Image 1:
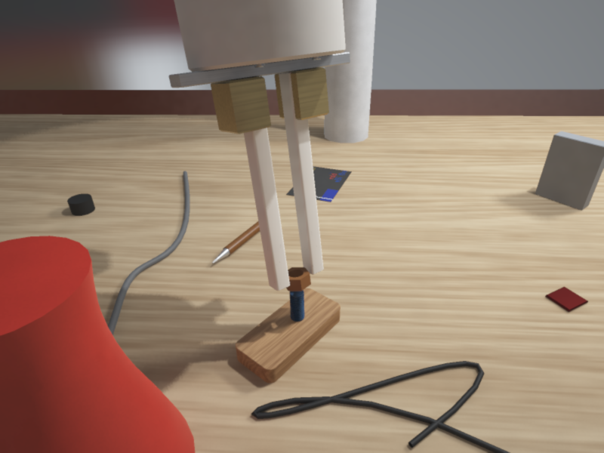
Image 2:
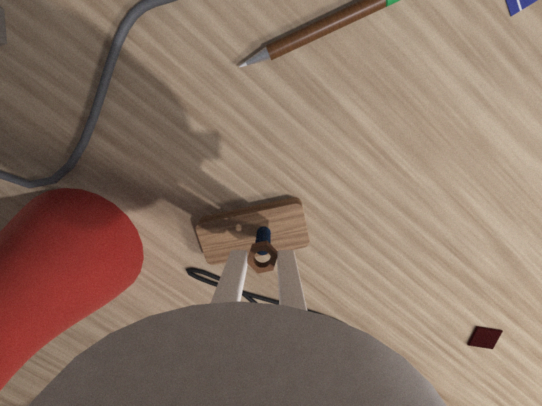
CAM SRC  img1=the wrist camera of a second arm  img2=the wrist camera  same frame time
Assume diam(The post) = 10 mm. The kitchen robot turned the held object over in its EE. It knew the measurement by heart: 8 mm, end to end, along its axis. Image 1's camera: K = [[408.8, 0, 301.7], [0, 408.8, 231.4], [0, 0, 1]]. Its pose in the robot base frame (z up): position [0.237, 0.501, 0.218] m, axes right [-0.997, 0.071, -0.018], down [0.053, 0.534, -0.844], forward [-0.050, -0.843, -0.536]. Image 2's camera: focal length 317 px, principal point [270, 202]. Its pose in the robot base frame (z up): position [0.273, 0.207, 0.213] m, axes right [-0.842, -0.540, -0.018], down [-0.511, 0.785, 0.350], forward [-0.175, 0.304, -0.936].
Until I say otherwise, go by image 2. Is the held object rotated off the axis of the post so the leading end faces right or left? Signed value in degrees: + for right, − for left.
0
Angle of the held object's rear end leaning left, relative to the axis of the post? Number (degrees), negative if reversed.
0
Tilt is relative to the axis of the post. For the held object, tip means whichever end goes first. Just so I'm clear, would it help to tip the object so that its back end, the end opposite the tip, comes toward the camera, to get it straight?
No
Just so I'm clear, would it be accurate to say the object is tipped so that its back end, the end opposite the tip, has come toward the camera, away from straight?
Yes
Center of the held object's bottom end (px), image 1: [297, 284]
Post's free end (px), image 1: [296, 291]
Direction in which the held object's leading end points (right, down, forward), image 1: [0.11, 0.91, 0.39]
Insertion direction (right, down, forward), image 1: [0.02, 0.84, 0.54]
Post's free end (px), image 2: [262, 248]
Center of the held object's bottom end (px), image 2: [262, 254]
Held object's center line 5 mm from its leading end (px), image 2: [262, 257]
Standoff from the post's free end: 6 mm
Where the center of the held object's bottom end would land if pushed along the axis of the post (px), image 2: [263, 249]
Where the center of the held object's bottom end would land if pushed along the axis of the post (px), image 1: [297, 291]
